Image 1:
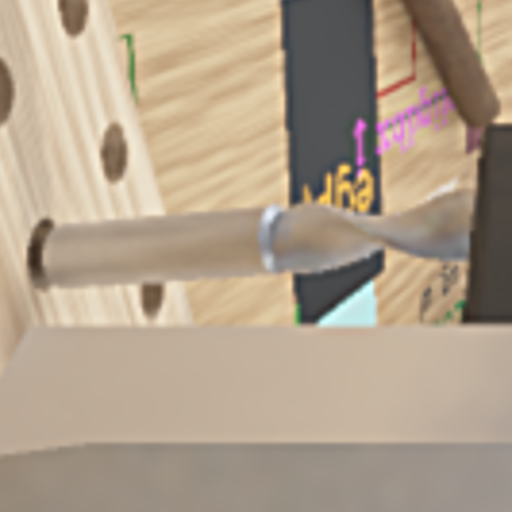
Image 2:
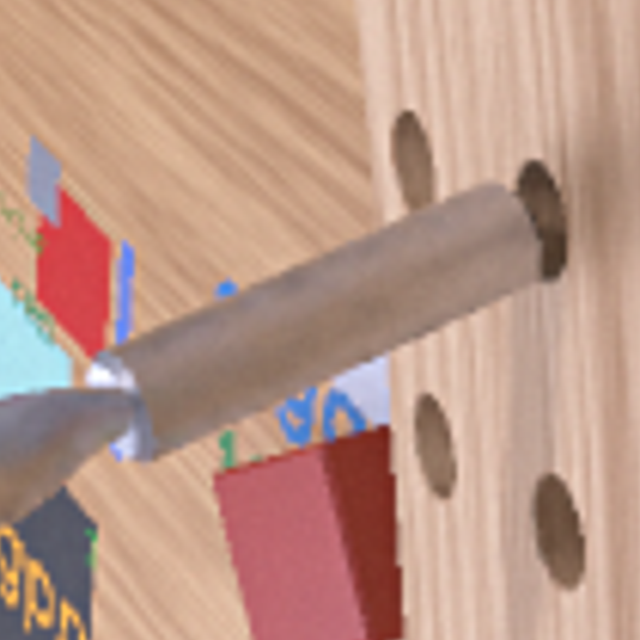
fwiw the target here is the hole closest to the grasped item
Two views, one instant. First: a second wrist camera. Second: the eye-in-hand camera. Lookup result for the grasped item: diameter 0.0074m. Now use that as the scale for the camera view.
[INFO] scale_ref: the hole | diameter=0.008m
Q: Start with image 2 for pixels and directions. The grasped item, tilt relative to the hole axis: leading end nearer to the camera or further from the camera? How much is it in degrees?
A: 7 deg further

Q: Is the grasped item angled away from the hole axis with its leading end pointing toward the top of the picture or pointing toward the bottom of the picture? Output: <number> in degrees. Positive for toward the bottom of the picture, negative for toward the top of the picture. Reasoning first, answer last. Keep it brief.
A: Leading end at (514, 229)
30 mm back along its center line: (120, 408)
If it were straight, that would be at (76, 313)
The difference has a component of 100.2 px toward the bottom of the picture
At about 16.44 px/mm, that's 100.2 / 16.44 = 6.1 mm
Its tail end leans asin(6.1 / 30) = 12° that way, so its leading end points toward the top of the picture
=> -12
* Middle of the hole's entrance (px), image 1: (45, 254)
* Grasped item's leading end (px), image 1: (59, 256)
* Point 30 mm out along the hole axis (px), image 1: (291, 246)
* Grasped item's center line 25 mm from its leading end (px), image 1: (240, 242)
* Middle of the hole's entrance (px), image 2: (539, 220)
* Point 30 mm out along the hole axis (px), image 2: (105, 304)
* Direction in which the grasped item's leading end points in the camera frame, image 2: [0.91, -0.33, 0.26]
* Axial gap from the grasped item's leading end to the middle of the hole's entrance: 2.1 mm
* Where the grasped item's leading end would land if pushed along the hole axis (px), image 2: (543, 223)
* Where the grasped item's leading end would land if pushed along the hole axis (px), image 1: (42, 257)
